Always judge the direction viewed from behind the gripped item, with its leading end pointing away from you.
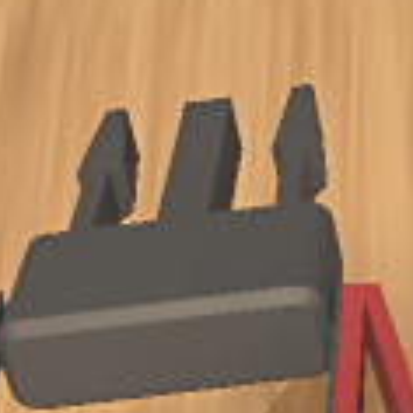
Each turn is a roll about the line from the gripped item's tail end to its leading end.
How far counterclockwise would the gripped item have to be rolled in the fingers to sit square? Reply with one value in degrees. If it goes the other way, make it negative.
-7
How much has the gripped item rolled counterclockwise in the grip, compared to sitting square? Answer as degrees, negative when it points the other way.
7
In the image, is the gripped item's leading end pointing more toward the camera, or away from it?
Away
